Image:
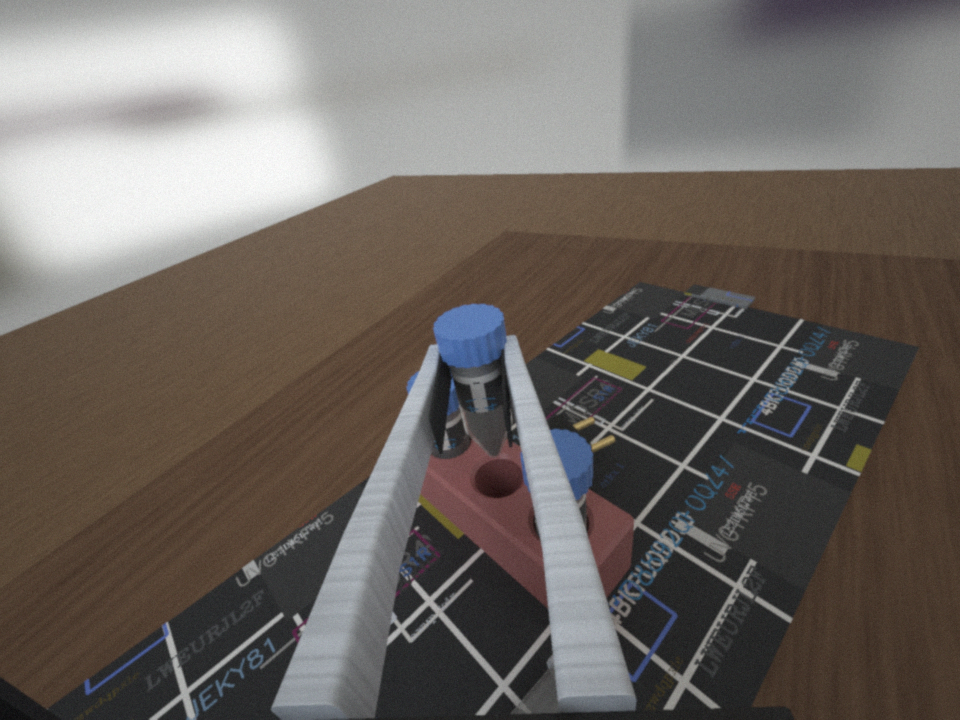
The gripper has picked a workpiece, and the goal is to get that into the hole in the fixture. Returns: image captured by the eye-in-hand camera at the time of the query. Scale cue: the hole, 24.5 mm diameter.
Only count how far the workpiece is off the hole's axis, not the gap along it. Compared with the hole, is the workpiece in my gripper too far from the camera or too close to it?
It's too far from the camera.

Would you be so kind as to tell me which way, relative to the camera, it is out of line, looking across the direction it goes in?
Away from the camera

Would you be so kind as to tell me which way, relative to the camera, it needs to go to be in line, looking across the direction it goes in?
Toward the camera
